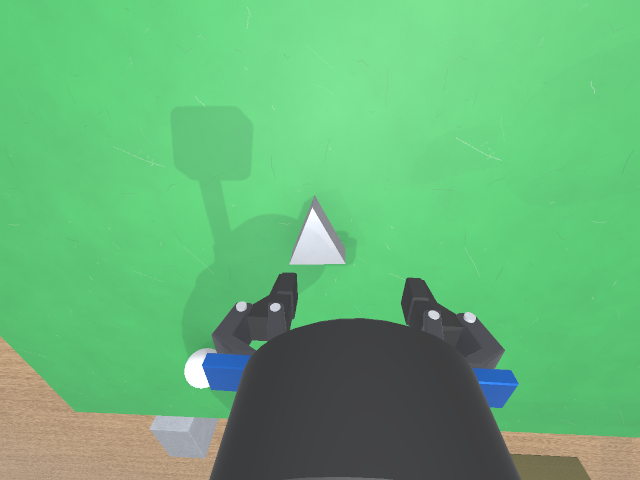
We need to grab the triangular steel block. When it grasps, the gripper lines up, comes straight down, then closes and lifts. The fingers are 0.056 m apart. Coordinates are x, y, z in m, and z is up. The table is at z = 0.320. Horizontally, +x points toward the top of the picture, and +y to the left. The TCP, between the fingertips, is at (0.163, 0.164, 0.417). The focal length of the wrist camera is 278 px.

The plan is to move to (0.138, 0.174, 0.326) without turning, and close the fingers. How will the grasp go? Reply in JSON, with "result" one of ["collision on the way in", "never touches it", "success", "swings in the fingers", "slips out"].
{"result": "collision on the way in"}

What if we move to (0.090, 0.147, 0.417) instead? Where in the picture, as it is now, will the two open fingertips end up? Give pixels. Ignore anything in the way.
(328, 368) and (411, 373)

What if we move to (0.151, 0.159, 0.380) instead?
(312, 262) and (397, 266)

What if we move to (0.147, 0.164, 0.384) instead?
(304, 271) and (389, 274)

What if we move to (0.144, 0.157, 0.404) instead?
(312, 295) and (405, 299)
